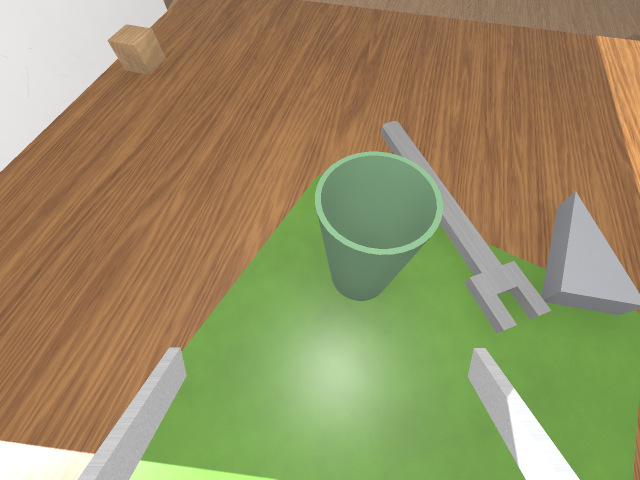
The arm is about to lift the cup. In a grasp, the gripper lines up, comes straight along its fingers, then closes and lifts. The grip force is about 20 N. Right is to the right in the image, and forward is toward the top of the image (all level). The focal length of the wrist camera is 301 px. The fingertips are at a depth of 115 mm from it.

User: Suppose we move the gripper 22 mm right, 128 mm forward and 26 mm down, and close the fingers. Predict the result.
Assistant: It slips out of the fingers as they lift.
